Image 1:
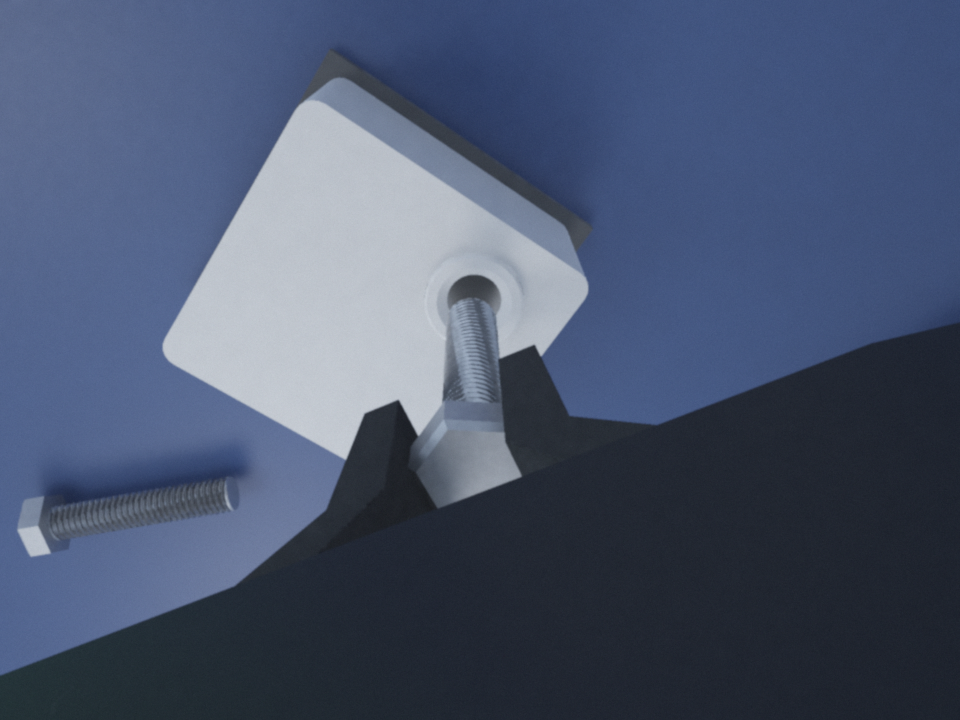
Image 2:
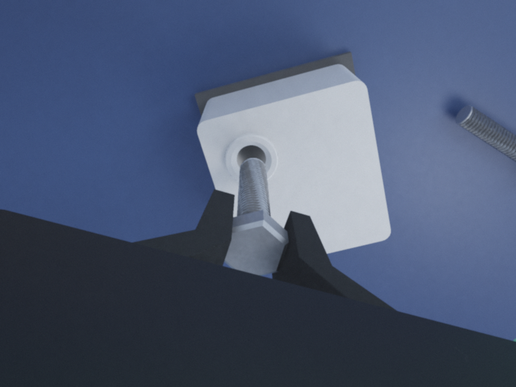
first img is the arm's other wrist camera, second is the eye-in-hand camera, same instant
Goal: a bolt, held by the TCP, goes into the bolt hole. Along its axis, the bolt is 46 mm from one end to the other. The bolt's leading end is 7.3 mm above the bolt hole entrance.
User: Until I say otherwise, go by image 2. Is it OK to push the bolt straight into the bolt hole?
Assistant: Yes. It's lined up and straight, so push it straight in.
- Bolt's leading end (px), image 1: (471, 320)
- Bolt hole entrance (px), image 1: (474, 303)
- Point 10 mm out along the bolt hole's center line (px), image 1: (474, 326)
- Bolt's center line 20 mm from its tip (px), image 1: (472, 374)
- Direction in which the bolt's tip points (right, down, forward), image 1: [-0.01, -0.41, 0.91]
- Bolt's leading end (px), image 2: (253, 170)
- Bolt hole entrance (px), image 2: (251, 161)
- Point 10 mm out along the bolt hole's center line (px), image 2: (251, 172)
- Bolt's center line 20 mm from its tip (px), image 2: (253, 198)
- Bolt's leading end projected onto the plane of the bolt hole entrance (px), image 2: (252, 161)
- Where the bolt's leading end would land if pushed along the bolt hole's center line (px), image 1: (471, 304)
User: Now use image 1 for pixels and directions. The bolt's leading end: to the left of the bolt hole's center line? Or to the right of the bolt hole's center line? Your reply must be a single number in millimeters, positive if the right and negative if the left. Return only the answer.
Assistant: -0.5
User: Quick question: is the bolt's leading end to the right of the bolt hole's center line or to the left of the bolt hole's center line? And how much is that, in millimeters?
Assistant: 0.5 mm left
